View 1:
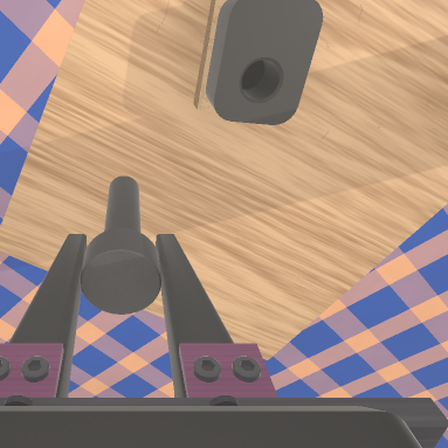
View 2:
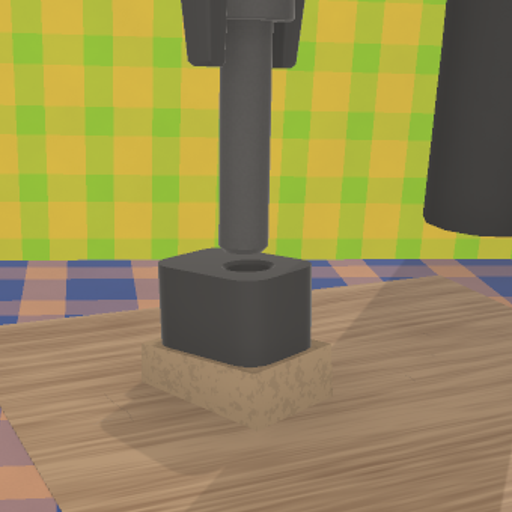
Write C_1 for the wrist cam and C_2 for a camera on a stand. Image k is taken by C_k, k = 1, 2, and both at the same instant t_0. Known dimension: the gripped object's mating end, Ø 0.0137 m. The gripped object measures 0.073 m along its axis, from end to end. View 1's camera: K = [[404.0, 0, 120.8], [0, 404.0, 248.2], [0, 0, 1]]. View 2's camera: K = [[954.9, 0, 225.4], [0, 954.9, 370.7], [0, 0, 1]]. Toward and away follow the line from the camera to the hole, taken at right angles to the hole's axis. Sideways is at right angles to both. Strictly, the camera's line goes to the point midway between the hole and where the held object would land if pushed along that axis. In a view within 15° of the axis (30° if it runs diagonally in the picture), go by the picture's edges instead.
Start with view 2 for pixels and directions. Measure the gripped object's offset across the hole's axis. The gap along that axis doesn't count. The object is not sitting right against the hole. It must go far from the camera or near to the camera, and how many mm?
Far from the camera, by 73.7 mm.
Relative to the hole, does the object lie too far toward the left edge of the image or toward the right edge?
It lies too far toward the left edge.
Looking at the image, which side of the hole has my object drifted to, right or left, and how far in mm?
Left, 1.4 mm
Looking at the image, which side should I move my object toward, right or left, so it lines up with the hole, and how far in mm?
Right, 1.4 mm
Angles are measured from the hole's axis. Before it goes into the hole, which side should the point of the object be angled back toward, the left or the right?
It should be angled back toward the right.
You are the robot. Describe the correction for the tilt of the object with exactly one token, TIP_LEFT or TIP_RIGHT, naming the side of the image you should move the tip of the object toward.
TIP_RIGHT
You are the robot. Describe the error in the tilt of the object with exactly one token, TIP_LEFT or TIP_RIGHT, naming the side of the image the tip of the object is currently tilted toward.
TIP_LEFT
